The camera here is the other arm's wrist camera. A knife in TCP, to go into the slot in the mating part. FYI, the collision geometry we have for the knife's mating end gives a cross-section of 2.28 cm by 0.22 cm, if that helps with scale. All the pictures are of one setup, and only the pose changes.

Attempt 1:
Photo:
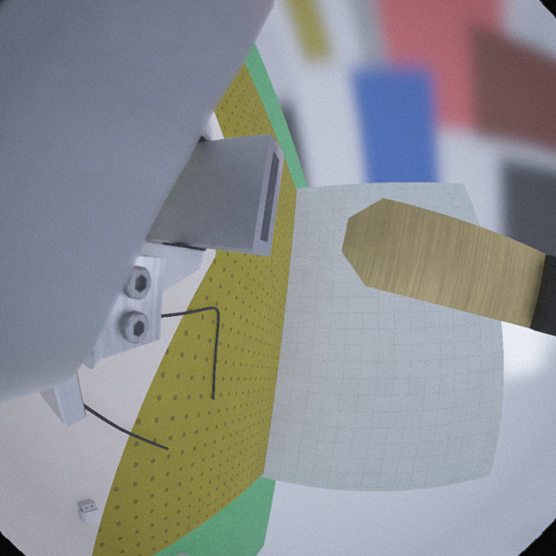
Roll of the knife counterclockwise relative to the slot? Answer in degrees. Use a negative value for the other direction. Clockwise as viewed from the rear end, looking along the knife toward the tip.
3.6
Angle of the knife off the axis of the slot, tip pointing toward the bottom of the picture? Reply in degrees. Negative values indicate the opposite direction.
-5.5
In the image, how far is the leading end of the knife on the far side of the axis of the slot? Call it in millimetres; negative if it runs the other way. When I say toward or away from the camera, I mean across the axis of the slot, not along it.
-3.5
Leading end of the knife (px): (344, 234)
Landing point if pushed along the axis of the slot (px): (264, 226)
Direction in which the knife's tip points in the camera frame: [-0.92, -0.23, 0.31]

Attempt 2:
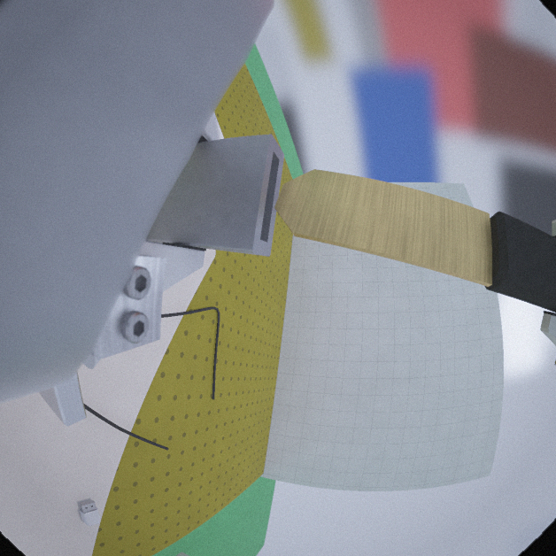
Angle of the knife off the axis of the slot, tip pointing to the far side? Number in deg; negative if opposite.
2.2
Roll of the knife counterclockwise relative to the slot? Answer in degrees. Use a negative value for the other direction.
-17.6
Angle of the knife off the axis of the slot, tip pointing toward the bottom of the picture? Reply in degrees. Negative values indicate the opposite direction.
-5.5
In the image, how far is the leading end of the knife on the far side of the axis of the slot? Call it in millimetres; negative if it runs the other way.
2.9
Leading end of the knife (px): (279, 196)
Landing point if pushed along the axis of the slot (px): (273, 196)
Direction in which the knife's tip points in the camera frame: [-0.92, -0.24, 0.32]

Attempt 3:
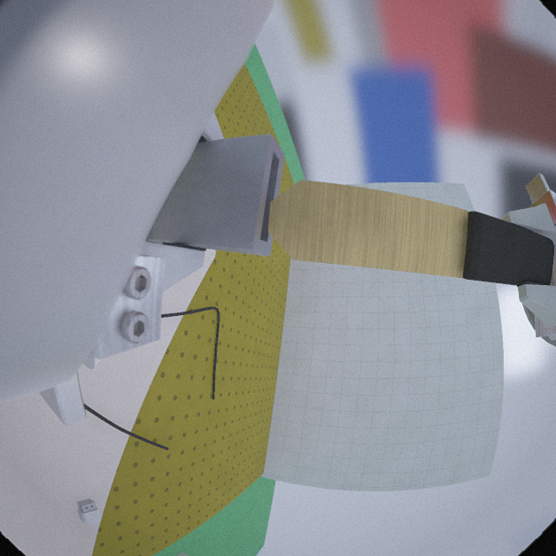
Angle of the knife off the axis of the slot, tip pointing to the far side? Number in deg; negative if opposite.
-13.8
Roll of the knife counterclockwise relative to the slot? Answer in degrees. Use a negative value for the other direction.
6.1
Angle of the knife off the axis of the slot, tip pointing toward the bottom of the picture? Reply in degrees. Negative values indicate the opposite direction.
-1.1
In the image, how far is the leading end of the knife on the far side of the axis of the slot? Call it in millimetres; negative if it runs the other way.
-1.6
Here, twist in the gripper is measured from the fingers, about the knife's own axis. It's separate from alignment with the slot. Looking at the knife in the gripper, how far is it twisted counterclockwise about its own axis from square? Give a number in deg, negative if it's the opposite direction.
25.1
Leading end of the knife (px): (269, 217)
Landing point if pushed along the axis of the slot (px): (267, 217)
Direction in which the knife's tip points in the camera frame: [-0.99, -0.10, 0.09]

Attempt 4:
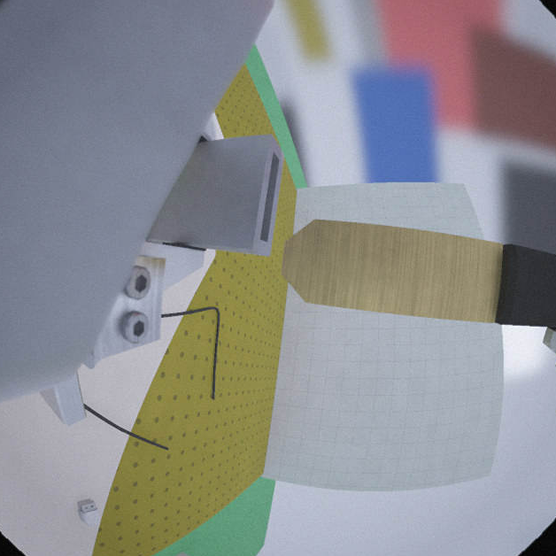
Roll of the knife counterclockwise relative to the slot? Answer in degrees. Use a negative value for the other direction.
0.5
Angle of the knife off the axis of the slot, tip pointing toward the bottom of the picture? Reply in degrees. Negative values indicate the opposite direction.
1.6
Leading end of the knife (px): (283, 257)
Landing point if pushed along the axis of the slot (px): (264, 255)
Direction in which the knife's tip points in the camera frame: [-0.94, -0.11, 0.32]

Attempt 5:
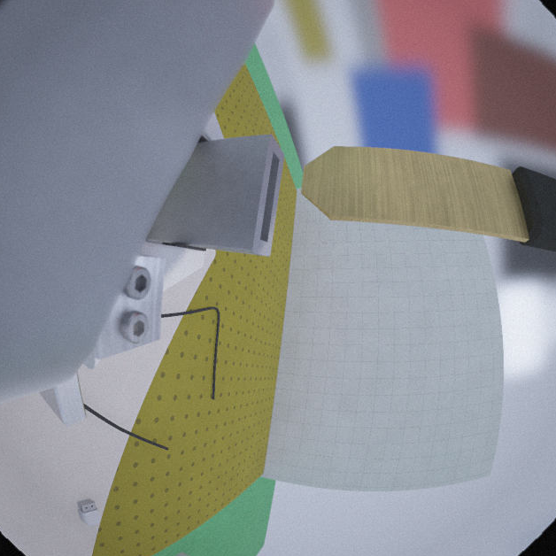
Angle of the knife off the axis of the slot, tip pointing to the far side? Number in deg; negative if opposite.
-1.2
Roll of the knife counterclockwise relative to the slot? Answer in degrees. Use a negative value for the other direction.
-14.1
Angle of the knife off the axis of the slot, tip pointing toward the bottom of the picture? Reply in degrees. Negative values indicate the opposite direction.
3.1
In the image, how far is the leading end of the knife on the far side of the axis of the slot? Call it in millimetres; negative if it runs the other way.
-1.8
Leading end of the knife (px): (302, 179)
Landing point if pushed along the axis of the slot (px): (268, 178)
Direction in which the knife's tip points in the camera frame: [-0.94, -0.08, 0.32]

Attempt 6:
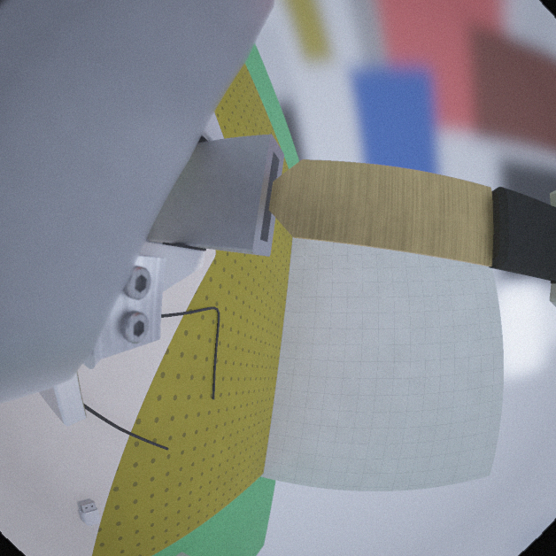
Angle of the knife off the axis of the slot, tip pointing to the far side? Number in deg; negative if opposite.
0.0
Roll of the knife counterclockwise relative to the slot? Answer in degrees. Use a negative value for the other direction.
0.0
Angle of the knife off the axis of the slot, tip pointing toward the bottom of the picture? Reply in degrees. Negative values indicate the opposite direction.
0.0
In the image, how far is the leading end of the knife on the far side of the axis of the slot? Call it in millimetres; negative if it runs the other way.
0.0
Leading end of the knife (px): (271, 196)
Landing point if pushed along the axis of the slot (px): (270, 196)
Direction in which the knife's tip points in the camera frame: [-0.94, -0.14, 0.32]

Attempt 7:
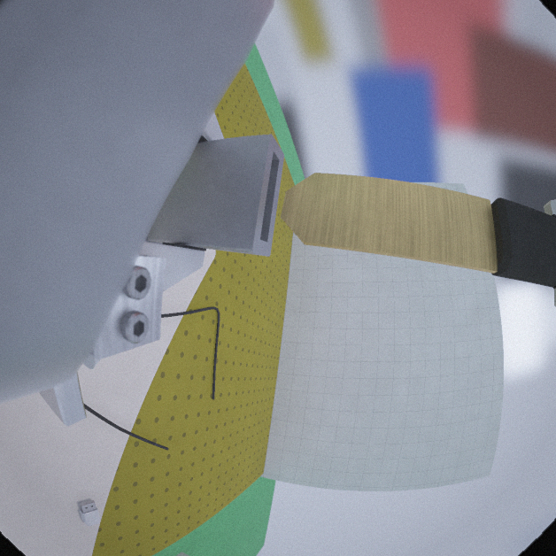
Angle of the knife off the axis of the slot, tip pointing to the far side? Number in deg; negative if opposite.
0.0
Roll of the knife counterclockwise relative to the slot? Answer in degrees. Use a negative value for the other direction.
-12.4
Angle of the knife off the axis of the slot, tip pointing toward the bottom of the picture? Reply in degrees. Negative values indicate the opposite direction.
0.0
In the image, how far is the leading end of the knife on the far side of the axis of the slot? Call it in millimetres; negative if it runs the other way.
2.7
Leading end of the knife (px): (283, 204)
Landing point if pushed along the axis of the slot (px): (273, 204)
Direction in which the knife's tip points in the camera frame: [-0.94, -0.14, 0.32]
